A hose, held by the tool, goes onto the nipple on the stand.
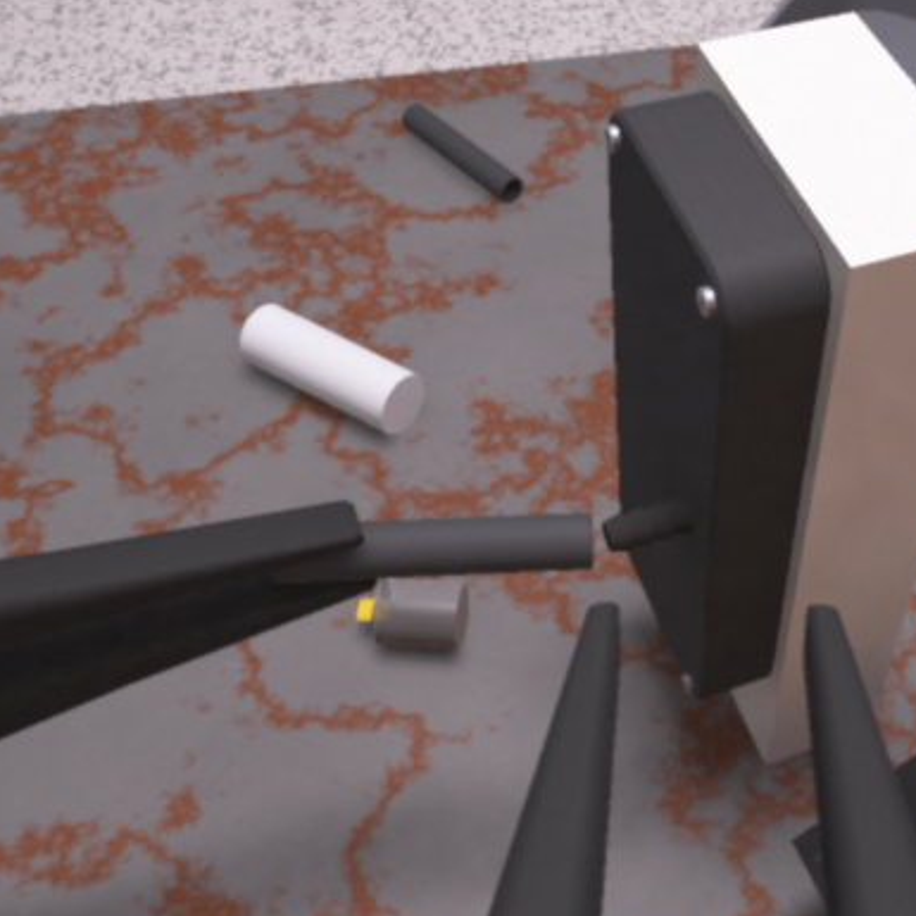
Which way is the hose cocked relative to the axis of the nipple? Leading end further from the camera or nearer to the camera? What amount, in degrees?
8 deg nearer
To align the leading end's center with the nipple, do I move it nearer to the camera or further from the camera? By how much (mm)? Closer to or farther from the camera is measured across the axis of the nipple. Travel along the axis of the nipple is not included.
Unclear from this view: probably between 1 mm further and 12 mm further. I'd look again from closer, or from another side.
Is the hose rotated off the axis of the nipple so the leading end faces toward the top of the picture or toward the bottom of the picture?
down
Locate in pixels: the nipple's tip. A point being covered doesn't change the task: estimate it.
x=606, y=537
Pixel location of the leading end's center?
x=592, y=541
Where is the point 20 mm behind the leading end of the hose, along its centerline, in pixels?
x=476, y=545
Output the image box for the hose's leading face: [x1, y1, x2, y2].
[591, 512, 593, 569]
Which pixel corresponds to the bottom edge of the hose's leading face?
x=593, y=569
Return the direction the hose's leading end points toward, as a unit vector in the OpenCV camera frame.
[0.99, -0.04, 0.13]
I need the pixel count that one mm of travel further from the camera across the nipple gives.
1.0
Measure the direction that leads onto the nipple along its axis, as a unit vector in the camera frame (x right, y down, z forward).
[0.92, -0.29, 0.26]
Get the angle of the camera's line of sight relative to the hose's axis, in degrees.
89
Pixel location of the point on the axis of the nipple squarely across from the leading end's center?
x=587, y=543
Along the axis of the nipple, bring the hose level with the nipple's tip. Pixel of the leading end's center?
x=612, y=534
